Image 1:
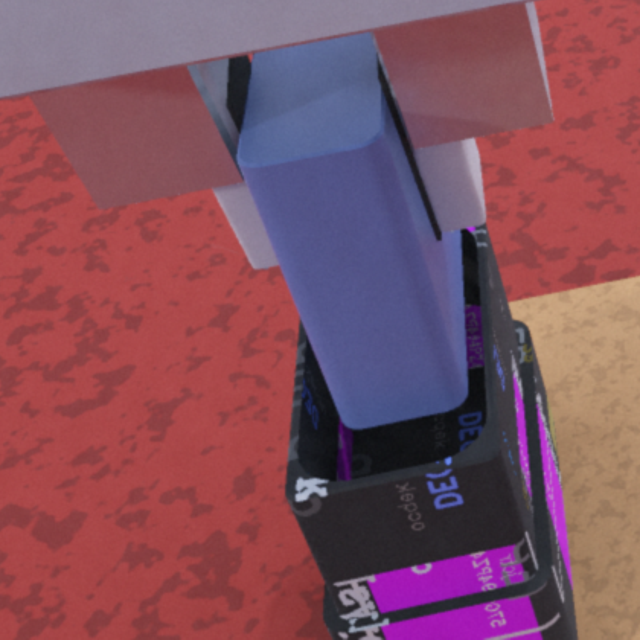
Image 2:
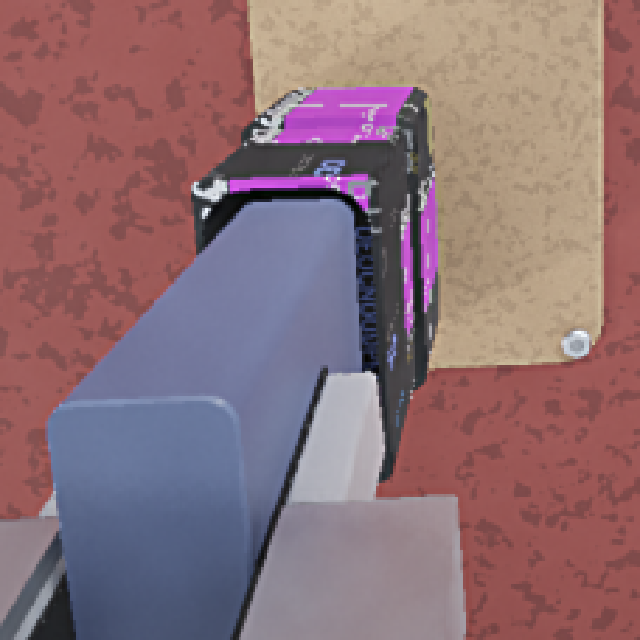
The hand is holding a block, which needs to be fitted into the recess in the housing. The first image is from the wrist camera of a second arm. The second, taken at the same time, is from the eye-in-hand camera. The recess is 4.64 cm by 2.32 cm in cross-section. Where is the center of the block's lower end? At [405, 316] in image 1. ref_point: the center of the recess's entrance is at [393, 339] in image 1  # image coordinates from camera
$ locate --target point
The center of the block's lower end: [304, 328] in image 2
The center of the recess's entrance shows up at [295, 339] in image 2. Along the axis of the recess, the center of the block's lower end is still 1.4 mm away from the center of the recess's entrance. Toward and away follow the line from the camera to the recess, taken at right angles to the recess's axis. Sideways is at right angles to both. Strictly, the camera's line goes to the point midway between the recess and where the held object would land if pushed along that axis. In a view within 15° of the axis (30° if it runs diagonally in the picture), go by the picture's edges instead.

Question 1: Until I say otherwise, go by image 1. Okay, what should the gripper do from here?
It's lined up and straight, so push it straight in.
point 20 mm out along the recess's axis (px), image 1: [352, 222]
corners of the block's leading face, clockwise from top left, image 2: [237, 201], [353, 198], [367, 446], [259, 451]
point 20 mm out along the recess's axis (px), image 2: [241, 441]
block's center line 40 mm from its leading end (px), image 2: [165, 594]
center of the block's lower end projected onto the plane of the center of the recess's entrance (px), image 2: [307, 322]
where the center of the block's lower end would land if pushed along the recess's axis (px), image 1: [408, 323]
